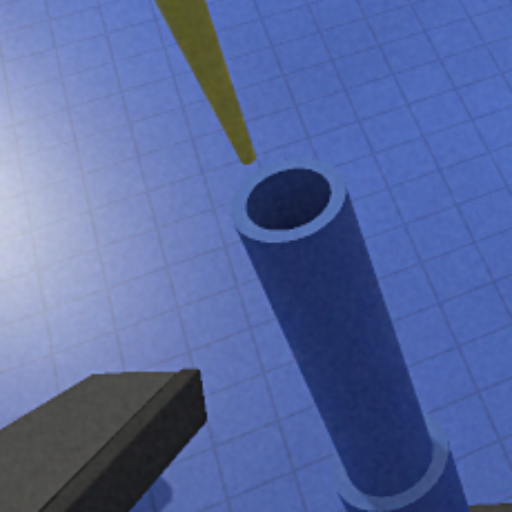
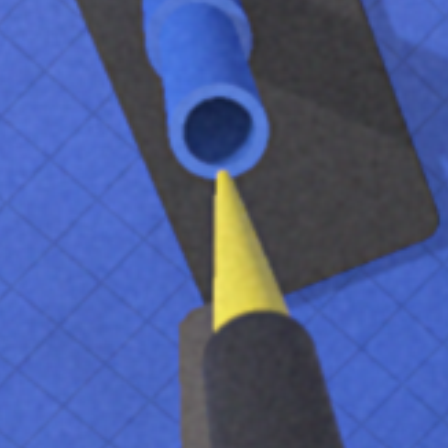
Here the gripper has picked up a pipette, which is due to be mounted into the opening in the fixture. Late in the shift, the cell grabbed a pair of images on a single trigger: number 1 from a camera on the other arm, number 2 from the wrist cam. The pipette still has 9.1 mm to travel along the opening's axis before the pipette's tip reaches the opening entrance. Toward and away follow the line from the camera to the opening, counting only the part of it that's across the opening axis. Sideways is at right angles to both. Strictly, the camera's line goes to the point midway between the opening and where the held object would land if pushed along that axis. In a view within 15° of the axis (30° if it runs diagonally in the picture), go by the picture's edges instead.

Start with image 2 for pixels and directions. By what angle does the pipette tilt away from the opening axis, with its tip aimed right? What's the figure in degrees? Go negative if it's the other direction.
0.2
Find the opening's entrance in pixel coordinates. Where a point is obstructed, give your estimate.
(218, 131)
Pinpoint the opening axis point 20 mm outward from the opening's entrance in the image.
(229, 178)
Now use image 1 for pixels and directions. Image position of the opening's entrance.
(288, 198)
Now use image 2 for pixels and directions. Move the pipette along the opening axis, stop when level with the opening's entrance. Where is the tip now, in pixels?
(218, 154)
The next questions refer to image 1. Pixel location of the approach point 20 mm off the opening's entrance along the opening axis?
(233, 57)
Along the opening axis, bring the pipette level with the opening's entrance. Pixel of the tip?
(273, 218)
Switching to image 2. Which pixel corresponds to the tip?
(223, 176)
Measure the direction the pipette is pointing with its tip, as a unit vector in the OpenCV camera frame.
[-0.19, -0.27, 0.94]
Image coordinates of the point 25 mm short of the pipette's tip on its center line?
(237, 248)
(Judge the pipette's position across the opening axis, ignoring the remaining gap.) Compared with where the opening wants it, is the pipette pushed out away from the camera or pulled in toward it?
Pushed out
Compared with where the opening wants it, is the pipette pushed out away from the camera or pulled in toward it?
Pushed out
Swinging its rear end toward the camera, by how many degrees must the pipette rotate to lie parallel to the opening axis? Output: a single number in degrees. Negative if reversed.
0.4
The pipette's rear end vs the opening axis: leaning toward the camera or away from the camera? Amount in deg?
0.4 deg away
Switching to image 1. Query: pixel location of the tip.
(248, 159)
